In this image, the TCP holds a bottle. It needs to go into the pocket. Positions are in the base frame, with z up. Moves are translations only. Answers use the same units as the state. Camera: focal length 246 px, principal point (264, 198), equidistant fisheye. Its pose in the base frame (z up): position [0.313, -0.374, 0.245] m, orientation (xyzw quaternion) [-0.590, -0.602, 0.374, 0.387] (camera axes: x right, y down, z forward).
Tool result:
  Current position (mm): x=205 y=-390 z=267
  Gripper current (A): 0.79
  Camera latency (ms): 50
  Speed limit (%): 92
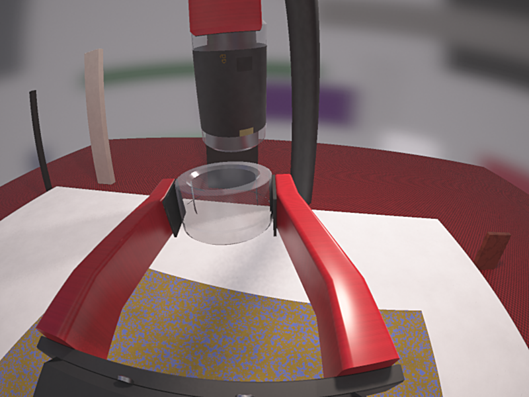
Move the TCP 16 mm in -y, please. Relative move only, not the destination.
x=0 y=-16 z=0
